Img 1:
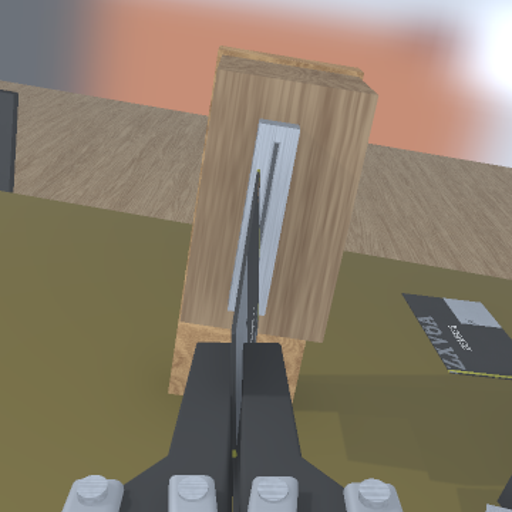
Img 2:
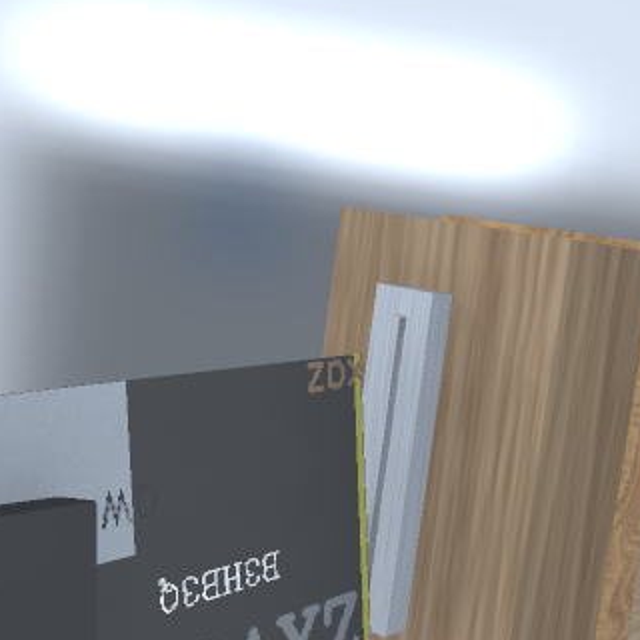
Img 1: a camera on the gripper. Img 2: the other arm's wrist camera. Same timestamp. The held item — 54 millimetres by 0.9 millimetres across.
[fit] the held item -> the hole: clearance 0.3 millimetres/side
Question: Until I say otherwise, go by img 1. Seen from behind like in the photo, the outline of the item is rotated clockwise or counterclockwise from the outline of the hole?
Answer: counterclockwise
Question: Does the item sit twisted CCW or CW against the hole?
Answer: It sits twisted 9° CCW.
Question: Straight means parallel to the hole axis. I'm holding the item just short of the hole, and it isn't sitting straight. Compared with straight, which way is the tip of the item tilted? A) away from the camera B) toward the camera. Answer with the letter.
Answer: B
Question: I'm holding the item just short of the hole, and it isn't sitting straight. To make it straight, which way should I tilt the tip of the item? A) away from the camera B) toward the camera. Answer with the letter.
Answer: A
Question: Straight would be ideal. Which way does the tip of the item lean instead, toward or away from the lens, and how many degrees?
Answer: Toward the lens, 4°
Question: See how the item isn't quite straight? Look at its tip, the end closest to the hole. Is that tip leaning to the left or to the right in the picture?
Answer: Right
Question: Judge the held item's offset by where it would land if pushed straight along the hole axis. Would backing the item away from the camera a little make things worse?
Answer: Yes
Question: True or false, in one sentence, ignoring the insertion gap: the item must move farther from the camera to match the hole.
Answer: False, it must not move farther from the camera.
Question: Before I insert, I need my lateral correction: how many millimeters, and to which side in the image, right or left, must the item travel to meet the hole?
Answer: 1.7 mm, right
